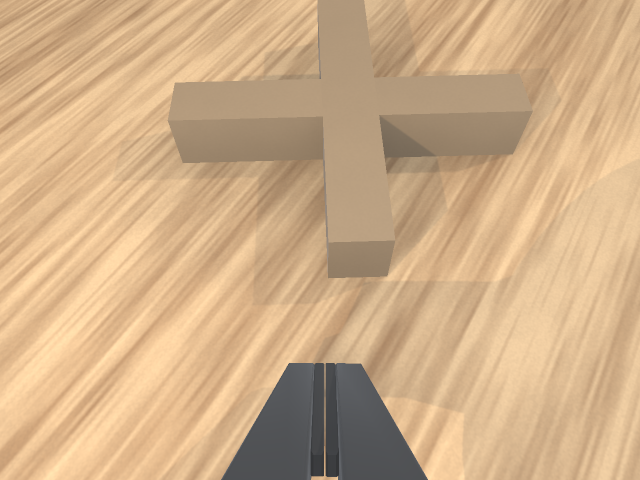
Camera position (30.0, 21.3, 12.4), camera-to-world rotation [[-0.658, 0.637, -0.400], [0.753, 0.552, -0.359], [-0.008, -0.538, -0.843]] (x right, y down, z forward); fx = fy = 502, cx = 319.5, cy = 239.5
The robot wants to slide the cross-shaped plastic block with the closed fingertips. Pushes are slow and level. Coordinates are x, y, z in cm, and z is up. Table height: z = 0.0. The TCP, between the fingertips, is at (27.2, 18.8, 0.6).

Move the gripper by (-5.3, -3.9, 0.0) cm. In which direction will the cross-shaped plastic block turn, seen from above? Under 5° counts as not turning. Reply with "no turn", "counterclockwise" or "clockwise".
no turn

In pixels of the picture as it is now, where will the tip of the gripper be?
(343, 163)

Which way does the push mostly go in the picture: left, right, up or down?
up
